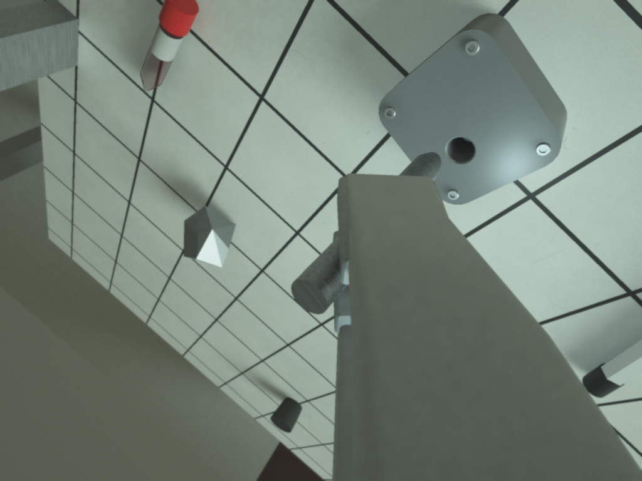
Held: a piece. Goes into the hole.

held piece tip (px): [432, 160]
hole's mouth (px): [460, 150]
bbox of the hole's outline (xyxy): [446, 137, 474, 162]
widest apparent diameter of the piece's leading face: 19 px
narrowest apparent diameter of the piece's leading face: 17 px
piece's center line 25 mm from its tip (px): [400, 195]
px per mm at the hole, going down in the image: 2.8
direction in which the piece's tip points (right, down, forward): [0.53, -0.52, 0.67]
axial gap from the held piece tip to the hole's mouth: 11.9 mm
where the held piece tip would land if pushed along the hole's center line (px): [442, 144]
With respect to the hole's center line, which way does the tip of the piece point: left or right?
right
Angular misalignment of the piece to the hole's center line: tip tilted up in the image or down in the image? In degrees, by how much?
3 deg down
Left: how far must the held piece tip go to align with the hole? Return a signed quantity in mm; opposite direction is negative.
-5.9
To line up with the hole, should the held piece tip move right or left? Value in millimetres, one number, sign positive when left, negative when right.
-5.9
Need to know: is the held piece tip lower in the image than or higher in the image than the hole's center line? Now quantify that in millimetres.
0.5 mm higher
